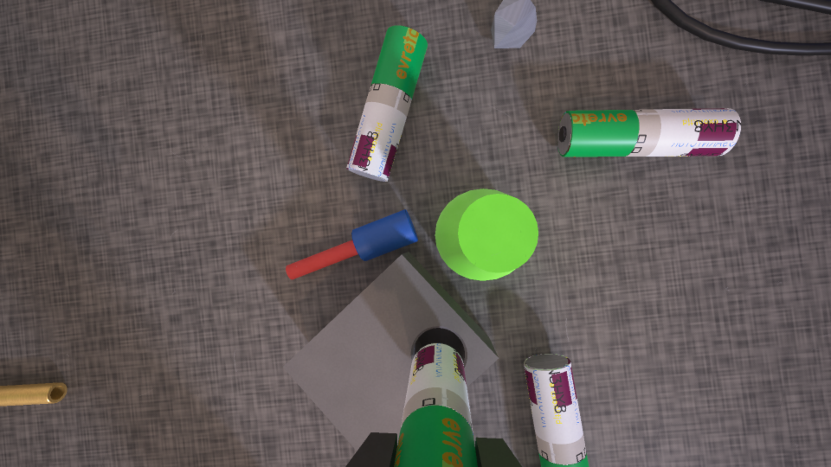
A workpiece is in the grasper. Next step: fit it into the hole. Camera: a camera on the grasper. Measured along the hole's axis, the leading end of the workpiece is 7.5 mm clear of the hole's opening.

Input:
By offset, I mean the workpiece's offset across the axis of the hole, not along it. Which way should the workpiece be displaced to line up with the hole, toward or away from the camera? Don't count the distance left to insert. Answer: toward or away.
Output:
toward
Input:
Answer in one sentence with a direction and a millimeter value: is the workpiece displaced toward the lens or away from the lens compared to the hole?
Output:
It is displaced 3.0 mm away from the lens.
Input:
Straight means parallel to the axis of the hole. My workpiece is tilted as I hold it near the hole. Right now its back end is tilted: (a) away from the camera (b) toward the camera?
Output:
a
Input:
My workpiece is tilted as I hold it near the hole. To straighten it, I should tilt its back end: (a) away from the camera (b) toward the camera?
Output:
b
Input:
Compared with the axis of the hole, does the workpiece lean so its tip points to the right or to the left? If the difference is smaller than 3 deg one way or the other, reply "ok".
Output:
ok
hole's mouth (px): [438, 354]
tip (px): [437, 368]
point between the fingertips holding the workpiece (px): [435, 450]
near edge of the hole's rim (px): [440, 328]
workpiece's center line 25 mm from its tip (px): [436, 405]
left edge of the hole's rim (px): [413, 352]
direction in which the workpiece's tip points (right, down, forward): [0.07, -0.10, 0.99]
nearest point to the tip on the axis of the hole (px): [438, 360]
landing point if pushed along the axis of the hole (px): [437, 361]
